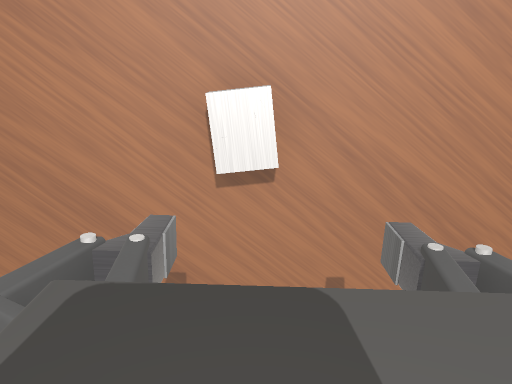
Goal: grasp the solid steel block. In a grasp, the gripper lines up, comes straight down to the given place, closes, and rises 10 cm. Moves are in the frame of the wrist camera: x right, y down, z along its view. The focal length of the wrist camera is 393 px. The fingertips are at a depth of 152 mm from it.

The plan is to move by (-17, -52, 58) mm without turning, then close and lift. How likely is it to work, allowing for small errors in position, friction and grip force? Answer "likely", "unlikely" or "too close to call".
too close to call

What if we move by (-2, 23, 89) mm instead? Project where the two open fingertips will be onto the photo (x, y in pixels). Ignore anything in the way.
(201, 257) and (332, 261)

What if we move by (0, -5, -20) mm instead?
(164, 227) and (401, 234)

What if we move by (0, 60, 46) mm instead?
(194, 345) and (353, 350)

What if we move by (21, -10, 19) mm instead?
(232, 207) and (415, 212)

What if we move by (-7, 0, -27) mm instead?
(138, 245) and (388, 252)

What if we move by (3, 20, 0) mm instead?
(183, 288) and (389, 294)

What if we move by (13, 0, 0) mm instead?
(210, 235) and (416, 242)

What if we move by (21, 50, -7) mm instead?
(229, 372) and (446, 379)
